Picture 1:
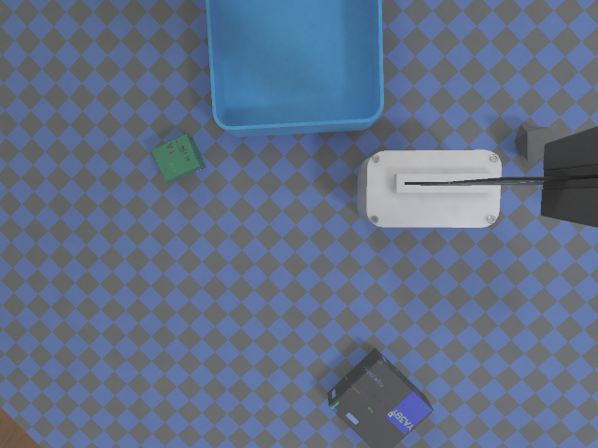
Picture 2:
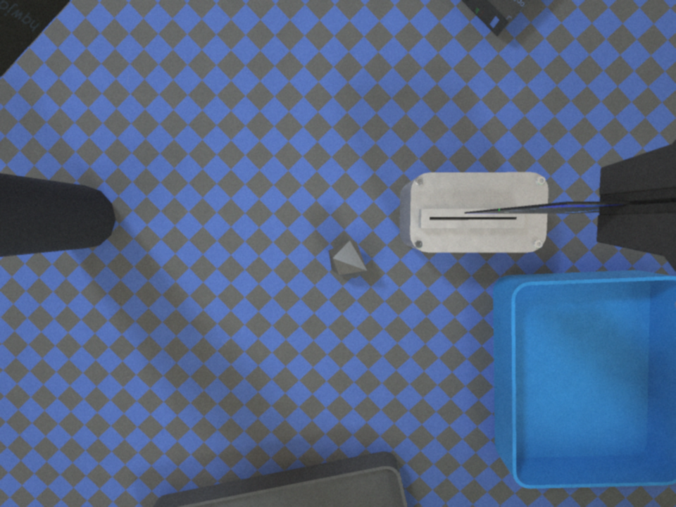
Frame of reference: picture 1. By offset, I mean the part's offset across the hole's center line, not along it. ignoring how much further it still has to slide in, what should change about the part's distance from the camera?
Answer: make it farther

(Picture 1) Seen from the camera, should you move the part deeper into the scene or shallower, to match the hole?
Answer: Deeper

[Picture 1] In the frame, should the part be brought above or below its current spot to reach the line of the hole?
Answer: Above

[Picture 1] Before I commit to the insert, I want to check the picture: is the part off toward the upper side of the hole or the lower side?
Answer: It's off toward the lower side in the picture.
